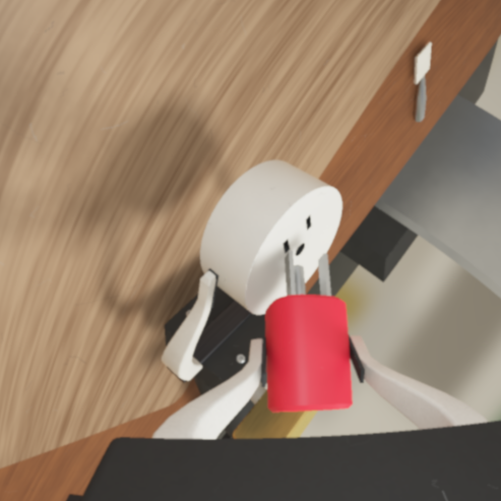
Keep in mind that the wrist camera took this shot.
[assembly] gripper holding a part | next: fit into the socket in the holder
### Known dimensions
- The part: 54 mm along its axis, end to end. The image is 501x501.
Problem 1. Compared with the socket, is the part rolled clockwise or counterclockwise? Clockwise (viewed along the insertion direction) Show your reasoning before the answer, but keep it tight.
Across its leading end, its midline runs from (283, 259) to (319, 261)
Matched to the socket, that would run from (282, 261) to (320, 259)
So it's rolled about 18° clockwise
So: Clockwise
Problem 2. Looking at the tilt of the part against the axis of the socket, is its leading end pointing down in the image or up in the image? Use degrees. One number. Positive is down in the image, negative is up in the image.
-46
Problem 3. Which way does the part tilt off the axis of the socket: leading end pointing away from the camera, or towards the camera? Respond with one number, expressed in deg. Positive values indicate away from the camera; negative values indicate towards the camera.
+15
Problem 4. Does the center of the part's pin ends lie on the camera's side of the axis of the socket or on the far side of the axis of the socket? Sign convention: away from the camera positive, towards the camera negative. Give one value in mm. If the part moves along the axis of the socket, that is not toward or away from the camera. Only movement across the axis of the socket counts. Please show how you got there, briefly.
Leading end at (301, 260), socket at (298, 241)
Gap along the axis ≈ 4.9 mm
Pushed straight in, it lands at (291, 253)
Its miss has a component of 0.7 px away from the camera
Scale that way ≈ 1.04 px/mm
Offset = 0.7 / 1.04 = 0.7 mm
So: +0.7
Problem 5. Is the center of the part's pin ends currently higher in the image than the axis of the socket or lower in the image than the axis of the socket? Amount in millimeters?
5.3 mm lower
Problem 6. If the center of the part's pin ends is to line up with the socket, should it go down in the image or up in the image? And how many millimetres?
5.3 mm up
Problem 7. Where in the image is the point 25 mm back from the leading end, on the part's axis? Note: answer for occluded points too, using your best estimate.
(305, 326)
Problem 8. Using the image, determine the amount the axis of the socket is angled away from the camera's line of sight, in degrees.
67
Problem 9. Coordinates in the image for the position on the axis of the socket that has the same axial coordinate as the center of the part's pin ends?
(309, 248)
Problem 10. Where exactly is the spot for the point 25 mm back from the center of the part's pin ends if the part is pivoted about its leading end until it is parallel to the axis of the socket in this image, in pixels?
(356, 299)
